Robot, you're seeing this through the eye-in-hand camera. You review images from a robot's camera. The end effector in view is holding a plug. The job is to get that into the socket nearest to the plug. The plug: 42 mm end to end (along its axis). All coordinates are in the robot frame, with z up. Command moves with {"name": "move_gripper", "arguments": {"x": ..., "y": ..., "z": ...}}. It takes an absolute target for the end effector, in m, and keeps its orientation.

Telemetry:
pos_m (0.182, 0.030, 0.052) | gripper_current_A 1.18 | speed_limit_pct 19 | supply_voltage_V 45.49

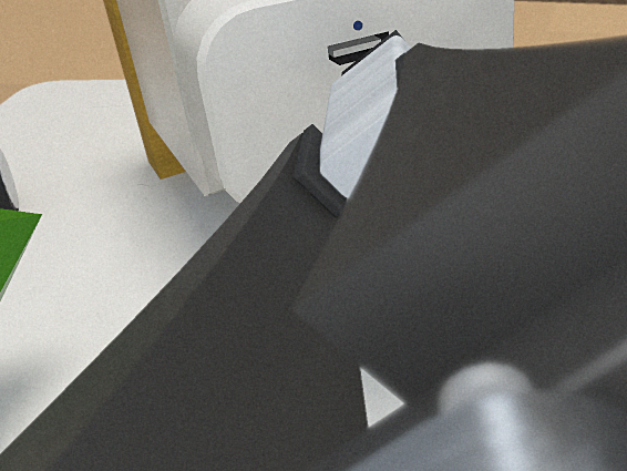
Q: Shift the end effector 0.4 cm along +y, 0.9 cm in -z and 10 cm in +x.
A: {"name": "move_gripper", "arguments": {"x": 0.282, "y": 0.034, "z": 0.043}}

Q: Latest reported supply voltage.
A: 45.49 V
